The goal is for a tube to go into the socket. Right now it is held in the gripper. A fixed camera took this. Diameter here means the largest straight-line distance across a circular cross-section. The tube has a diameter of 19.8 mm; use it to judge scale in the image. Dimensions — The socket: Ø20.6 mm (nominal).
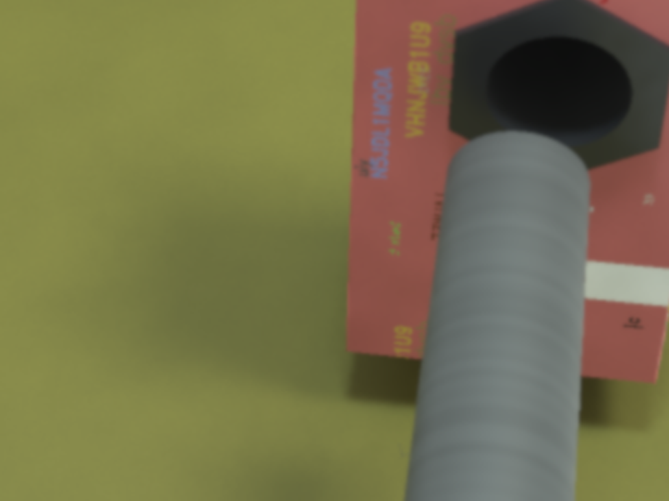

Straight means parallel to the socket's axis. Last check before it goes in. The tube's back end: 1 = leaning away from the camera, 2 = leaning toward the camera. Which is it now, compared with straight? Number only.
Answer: 1

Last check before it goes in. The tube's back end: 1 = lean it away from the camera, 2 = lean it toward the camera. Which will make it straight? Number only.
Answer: 2

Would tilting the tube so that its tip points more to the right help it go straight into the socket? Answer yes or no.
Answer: no

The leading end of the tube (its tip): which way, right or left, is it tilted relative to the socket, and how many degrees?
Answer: Right, 2°

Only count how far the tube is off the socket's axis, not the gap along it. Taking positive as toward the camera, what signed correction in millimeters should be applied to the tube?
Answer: +6 mm

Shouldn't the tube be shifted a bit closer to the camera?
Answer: Yes

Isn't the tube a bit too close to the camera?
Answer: No

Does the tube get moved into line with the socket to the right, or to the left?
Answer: right
